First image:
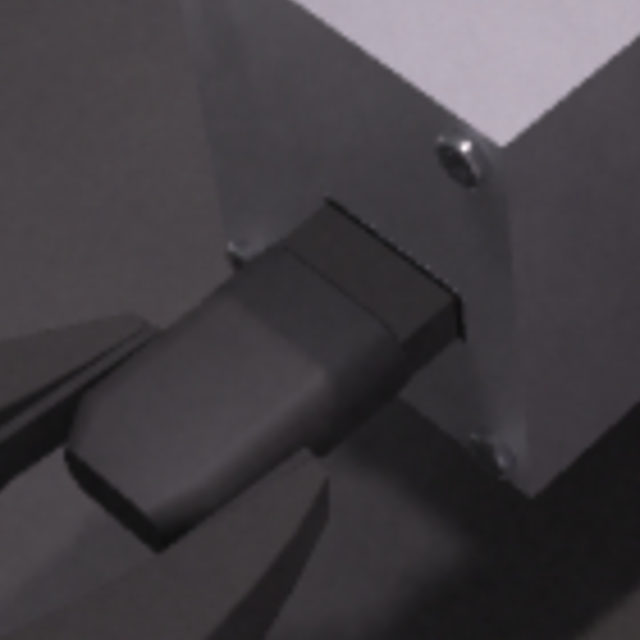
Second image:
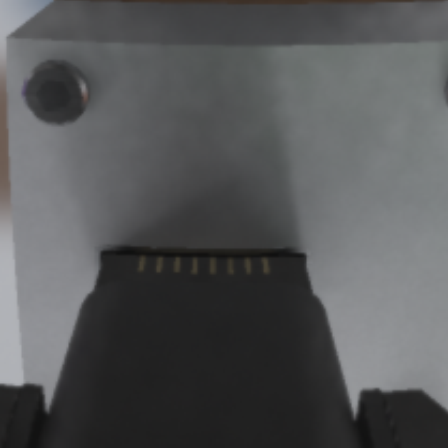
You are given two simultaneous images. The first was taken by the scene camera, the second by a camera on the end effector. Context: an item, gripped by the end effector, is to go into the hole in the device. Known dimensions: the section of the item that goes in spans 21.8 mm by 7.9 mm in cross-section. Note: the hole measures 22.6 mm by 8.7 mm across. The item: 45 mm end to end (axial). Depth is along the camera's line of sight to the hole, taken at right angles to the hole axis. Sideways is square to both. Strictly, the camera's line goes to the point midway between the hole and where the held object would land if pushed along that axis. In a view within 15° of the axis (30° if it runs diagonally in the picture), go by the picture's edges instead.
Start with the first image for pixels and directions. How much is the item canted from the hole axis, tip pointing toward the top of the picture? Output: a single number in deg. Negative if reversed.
0
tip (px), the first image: [393, 268]
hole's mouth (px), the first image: [394, 268]
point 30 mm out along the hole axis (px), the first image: [210, 421]
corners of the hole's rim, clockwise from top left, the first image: [326, 196], [459, 295], [463, 340], [333, 241]
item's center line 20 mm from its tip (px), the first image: [272, 369]
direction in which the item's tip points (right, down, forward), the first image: [0.69, -0.55, 0.47]
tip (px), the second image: [203, 286]
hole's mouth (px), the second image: [202, 286]
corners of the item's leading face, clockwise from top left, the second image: [103, 252], [304, 255], [300, 314], [105, 311]
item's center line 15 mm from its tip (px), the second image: [202, 361]
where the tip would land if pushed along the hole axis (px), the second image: [203, 285]
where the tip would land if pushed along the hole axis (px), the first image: [394, 267]
